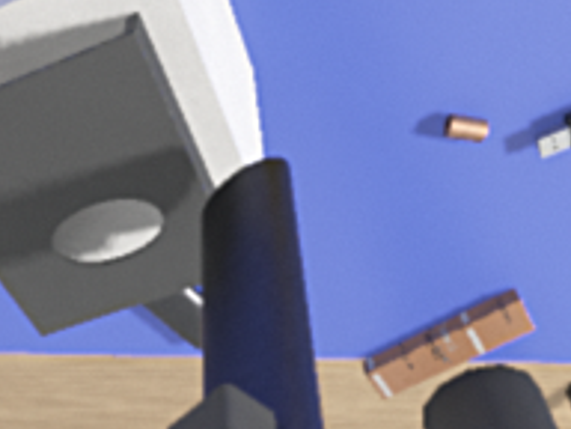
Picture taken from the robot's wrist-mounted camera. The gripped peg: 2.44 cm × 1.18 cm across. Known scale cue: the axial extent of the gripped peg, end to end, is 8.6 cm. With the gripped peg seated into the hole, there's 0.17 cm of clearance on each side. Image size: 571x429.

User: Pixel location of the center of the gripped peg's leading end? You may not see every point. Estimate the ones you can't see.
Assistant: [244, 193]
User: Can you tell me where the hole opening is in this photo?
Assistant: [107, 233]
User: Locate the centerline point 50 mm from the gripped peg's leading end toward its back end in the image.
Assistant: [256, 375]
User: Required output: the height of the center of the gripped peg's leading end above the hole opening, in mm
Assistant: 10.7 mm
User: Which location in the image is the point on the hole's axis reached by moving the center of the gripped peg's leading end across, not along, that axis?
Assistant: [103, 260]
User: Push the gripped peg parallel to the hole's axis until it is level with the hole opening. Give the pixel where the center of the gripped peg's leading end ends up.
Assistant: [242, 168]
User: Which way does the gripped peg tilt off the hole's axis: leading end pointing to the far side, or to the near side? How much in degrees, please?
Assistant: near side, 6°
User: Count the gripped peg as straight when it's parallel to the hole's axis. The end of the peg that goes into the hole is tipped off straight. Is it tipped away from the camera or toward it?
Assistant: toward
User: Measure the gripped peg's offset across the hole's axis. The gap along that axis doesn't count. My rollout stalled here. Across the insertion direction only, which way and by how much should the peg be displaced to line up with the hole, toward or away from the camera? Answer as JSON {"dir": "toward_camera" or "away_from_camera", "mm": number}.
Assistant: {"dir": "away_from_camera", "mm": 19.3}
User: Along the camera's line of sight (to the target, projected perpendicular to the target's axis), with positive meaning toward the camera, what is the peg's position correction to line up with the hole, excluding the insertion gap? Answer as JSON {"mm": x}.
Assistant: {"mm": -19.3}
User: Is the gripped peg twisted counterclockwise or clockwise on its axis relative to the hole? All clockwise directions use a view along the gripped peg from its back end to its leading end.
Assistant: counterclockwise
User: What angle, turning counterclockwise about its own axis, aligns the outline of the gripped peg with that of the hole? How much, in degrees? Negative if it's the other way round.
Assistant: -25
